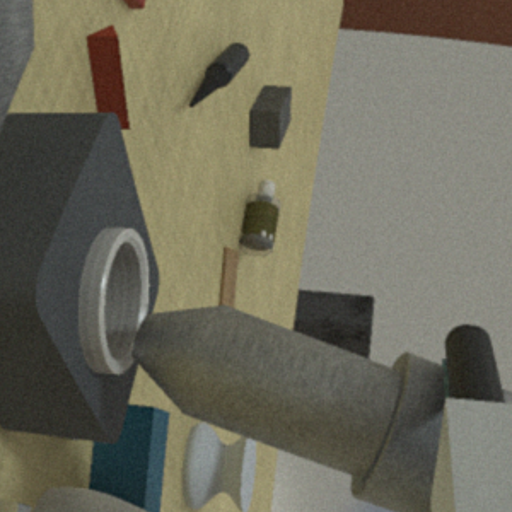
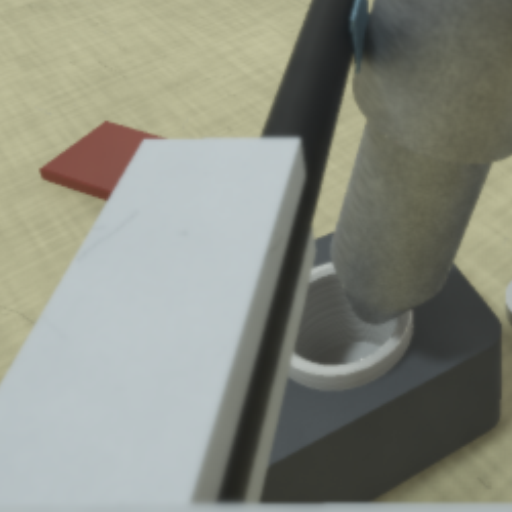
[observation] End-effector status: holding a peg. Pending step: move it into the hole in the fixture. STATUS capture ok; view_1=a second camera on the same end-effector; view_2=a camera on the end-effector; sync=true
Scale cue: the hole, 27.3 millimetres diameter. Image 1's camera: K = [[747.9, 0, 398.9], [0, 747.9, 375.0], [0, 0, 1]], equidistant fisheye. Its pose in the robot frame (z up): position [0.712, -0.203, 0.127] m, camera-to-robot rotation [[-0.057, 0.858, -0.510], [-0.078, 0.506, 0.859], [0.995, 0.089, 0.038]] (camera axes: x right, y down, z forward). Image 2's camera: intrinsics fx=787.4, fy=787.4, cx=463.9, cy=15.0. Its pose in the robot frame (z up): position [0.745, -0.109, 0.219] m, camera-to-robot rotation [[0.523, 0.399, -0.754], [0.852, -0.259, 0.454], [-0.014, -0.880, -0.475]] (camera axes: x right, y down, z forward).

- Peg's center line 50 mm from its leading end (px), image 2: (430, 139)
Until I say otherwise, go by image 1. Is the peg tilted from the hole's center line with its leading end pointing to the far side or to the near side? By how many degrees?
Near side, 7°
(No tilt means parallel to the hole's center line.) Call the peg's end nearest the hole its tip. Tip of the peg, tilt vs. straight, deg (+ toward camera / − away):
7°
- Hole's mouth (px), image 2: (341, 312)
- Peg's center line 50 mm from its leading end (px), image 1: (340, 410)
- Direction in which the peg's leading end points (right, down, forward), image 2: [-0.28, 0.84, 0.46]
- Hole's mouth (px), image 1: (127, 301)
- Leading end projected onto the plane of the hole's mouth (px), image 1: (128, 334)
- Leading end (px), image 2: (373, 305)
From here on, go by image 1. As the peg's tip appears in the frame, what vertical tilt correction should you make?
Tip tilted down
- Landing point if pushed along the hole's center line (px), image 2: (374, 314)
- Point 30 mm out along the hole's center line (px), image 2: (328, 215)
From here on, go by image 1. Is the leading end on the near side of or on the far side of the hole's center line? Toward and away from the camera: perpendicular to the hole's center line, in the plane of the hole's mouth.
Far side
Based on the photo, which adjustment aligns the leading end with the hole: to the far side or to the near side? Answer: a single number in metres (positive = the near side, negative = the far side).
0.003
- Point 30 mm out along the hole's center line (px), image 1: (254, 311)
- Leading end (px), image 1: (140, 335)
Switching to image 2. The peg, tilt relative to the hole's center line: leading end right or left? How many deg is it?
Left, 17°
